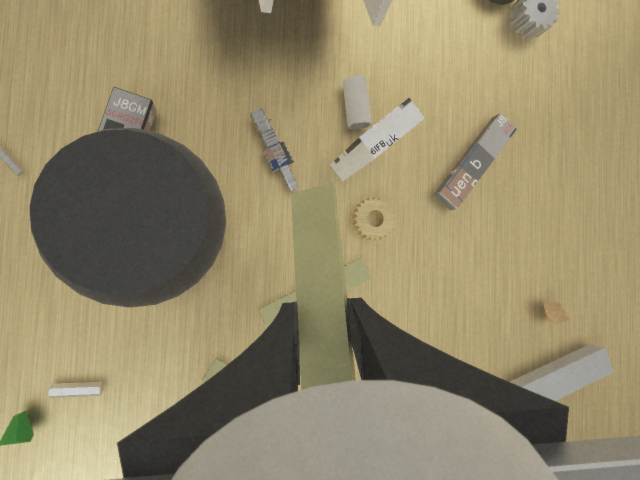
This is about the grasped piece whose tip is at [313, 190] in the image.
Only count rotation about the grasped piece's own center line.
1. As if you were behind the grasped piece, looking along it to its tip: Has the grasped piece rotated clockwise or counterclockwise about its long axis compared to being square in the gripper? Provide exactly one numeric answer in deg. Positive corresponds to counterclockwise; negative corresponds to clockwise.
21
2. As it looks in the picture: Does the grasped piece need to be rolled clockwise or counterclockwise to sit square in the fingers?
Clockwise
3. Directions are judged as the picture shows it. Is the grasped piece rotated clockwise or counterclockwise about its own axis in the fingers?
Counterclockwise
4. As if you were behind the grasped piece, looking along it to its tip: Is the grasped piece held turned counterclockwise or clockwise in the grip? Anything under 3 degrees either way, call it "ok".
Counterclockwise
